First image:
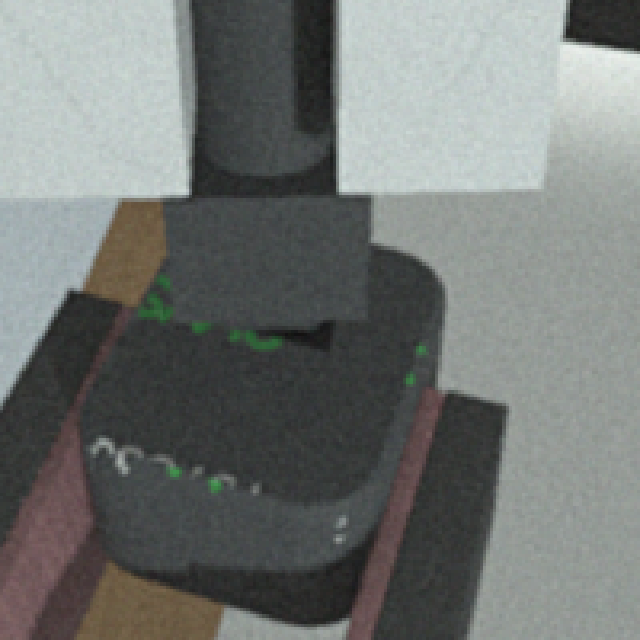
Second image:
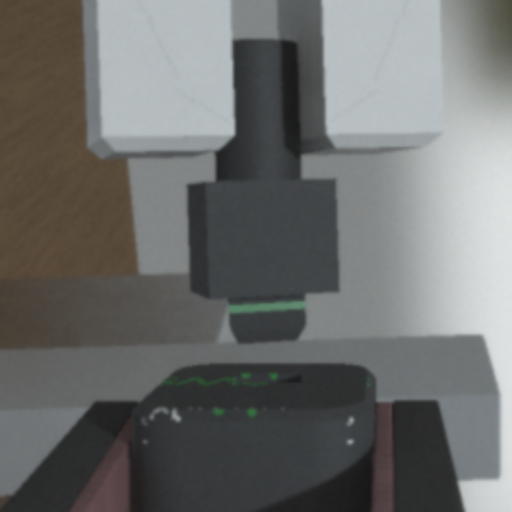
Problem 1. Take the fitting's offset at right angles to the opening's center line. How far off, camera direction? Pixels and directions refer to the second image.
4.2 mm too close to the camera.
